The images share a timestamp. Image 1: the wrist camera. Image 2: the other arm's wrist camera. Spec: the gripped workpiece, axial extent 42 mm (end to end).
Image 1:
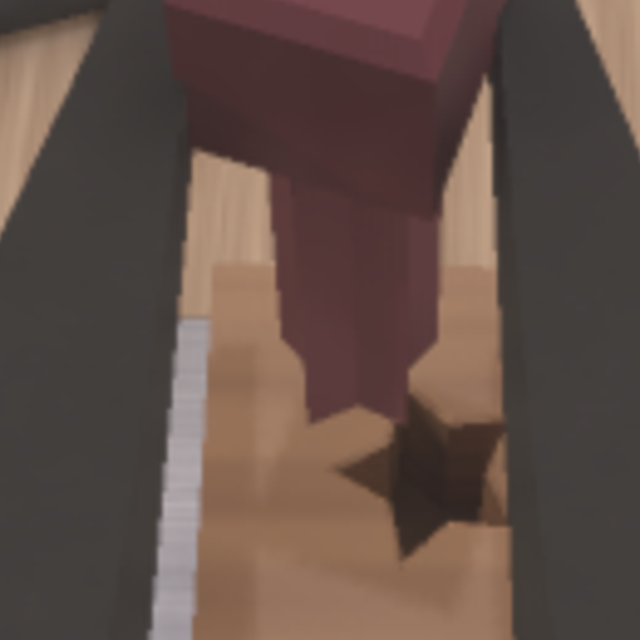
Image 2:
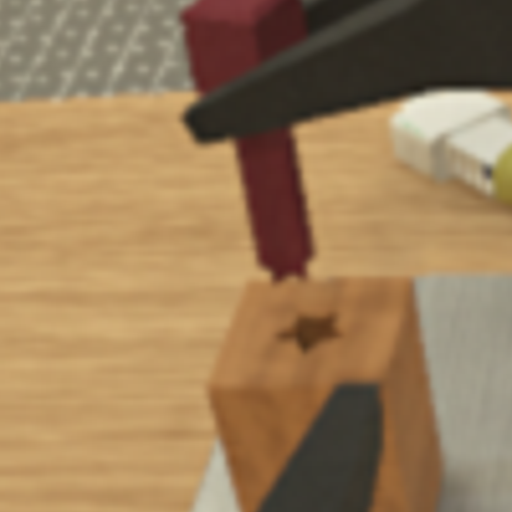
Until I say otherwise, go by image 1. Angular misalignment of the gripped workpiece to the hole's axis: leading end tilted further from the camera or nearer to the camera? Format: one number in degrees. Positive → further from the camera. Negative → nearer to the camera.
1

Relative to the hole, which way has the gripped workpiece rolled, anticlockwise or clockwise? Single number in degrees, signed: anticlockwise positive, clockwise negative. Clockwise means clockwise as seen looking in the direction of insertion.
-18

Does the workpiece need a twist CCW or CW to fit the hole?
It needs an 18° twist CCW.

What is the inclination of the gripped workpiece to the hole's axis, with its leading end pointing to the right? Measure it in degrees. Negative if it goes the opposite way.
1

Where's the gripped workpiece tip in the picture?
[359, 365]

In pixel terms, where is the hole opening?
[432, 470]

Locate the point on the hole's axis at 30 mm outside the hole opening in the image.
[453, 215]

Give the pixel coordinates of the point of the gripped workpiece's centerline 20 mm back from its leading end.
[353, 182]

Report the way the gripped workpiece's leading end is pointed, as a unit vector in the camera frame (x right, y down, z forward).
[-0.02, 0.60, 0.80]

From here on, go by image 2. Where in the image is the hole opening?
[311, 329]

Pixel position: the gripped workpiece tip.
[288, 269]

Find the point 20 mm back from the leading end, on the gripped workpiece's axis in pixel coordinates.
[264, 143]

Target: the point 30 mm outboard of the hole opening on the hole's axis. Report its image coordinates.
[275, 147]

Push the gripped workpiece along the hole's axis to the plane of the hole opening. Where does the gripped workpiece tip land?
[305, 347]

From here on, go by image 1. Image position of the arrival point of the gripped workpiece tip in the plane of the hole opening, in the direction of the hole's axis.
[357, 467]
